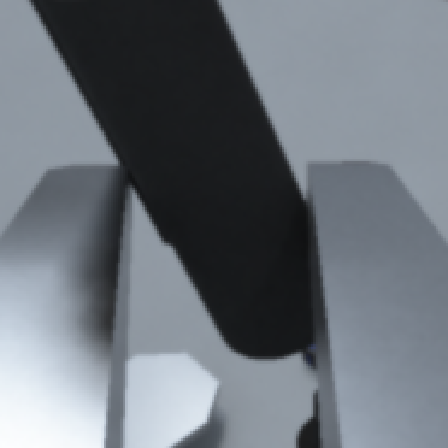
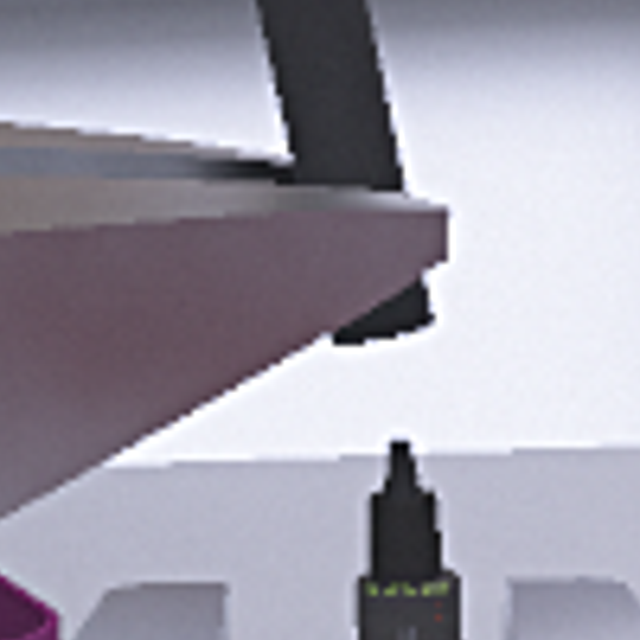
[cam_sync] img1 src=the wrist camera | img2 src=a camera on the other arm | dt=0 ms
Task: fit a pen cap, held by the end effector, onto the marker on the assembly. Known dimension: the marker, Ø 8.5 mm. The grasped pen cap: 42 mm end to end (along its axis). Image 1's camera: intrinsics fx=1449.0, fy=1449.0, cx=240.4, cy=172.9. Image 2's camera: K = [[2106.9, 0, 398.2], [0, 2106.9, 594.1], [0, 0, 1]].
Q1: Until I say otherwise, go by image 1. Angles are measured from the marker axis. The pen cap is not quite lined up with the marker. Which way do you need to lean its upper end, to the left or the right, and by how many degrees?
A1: To the right, 9°

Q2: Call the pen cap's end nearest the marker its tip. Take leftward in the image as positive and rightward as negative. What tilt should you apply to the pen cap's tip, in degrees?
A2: 9°

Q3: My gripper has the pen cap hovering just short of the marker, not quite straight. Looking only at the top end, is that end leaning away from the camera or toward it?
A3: Toward the camera.

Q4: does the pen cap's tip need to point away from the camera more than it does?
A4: no

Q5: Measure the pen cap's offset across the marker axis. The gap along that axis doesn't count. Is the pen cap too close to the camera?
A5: No.

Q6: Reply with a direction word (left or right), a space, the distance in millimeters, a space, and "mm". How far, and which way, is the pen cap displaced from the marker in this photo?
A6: left 2 mm

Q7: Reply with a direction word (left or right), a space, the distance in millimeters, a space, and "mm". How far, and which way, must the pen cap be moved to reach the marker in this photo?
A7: right 2 mm

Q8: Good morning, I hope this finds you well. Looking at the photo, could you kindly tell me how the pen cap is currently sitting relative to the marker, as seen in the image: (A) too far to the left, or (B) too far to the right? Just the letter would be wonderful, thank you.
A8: A
